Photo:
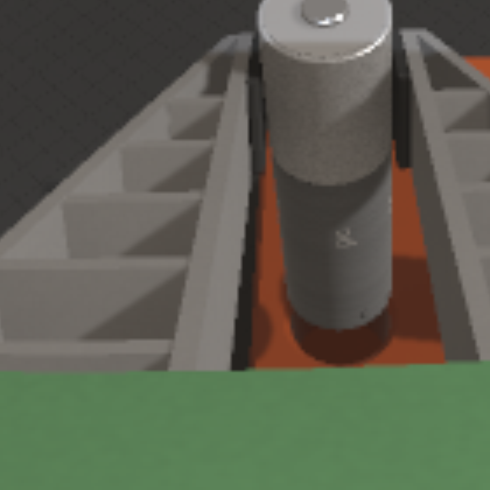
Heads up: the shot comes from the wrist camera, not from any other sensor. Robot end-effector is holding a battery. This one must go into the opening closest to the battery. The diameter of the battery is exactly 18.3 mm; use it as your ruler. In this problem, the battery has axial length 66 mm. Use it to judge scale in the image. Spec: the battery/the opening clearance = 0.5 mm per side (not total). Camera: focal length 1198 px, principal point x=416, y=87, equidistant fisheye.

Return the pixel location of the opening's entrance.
x=340, y=317

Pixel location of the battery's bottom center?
x=339, y=287

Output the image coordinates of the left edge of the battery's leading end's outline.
x=287, y=289

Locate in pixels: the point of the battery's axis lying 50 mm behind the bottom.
x=328, y=89

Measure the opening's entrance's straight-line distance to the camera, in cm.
23.2 cm

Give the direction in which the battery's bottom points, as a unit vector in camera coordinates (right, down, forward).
[-0.02, 0.69, 0.72]

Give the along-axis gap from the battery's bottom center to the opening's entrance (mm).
20.7 mm

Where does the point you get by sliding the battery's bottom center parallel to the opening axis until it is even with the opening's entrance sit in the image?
x=341, y=344

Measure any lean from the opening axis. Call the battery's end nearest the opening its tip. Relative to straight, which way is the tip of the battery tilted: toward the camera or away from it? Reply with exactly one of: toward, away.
toward

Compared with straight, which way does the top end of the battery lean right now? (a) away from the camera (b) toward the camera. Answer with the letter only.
a

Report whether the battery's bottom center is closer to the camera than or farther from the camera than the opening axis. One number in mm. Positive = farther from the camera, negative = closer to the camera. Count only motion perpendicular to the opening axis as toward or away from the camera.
-6.0

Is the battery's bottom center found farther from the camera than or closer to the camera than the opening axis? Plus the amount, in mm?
Closer, 6.0 mm

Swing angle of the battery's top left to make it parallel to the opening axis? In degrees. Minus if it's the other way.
-1
